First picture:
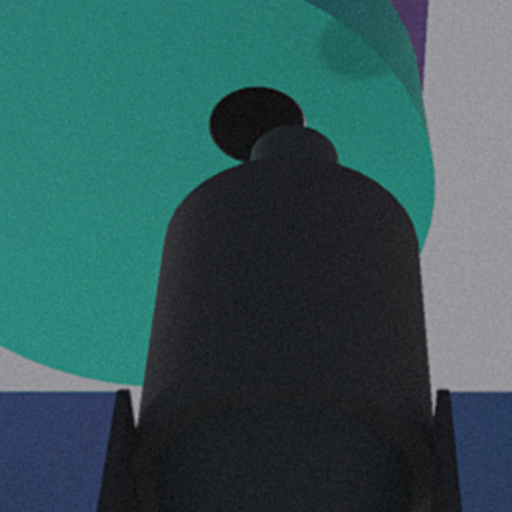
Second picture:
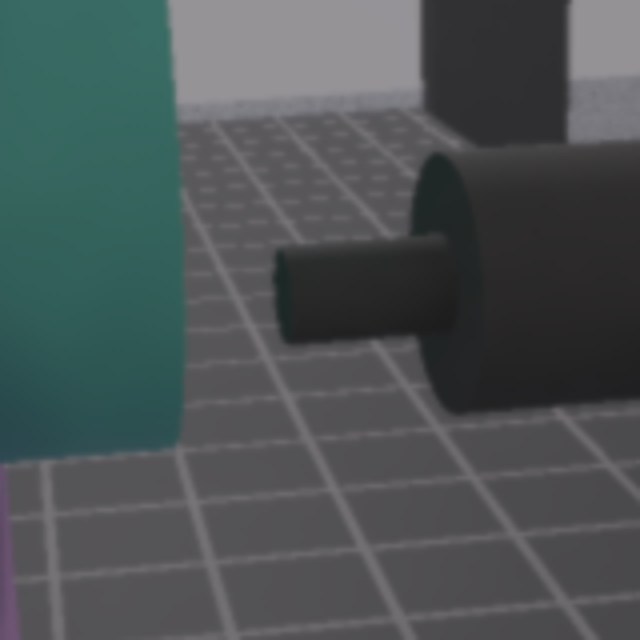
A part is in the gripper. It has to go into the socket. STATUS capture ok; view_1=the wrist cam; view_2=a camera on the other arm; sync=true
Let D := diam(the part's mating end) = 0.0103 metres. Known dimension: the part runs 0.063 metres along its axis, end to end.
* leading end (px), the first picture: (294, 158)
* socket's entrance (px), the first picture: (257, 126)
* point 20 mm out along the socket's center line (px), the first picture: (257, 233)
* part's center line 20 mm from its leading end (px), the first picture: (291, 277)
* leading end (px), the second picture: (282, 296)
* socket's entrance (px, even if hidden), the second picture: (164, 256)
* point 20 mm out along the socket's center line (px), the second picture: (355, 242)
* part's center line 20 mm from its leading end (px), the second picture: (472, 281)
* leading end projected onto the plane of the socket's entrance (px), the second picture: (170, 304)
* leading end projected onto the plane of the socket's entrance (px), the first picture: (292, 100)

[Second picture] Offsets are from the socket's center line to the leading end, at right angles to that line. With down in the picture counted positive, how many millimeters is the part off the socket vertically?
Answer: 4.9 mm

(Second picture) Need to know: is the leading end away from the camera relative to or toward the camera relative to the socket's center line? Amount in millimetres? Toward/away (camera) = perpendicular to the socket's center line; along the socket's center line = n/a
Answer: 3.3 mm toward

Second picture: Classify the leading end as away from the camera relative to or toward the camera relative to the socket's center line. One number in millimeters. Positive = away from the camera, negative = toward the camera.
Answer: -3.3

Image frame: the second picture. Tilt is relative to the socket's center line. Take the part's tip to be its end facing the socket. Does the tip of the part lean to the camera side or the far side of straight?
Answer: It leans to the camera side, by 2.2°.

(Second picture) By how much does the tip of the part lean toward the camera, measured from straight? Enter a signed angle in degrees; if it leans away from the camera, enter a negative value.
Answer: 2.2°

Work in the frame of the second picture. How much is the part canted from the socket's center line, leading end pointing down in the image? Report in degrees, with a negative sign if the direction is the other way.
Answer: 0.0

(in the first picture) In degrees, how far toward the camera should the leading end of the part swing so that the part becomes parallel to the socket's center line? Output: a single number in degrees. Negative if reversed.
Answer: +0.6
